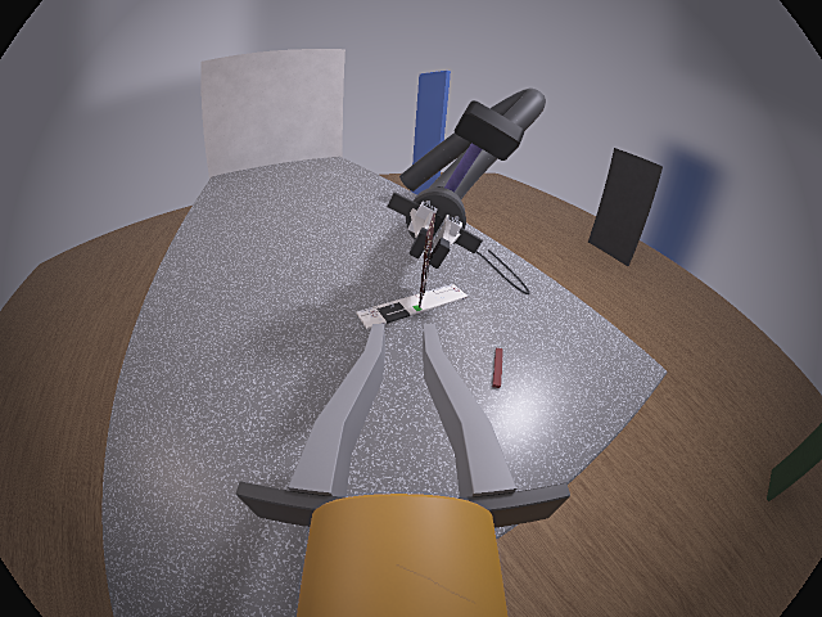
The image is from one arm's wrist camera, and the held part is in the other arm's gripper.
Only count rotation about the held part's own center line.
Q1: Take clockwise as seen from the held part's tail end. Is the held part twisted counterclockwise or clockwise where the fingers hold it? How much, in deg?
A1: Clockwise, 22°

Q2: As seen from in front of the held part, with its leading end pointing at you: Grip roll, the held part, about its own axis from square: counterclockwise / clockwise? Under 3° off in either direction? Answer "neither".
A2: Counterclockwise

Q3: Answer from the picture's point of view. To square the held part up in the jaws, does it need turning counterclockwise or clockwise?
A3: Clockwise

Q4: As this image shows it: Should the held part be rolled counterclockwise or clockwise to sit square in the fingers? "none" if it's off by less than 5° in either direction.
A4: Clockwise
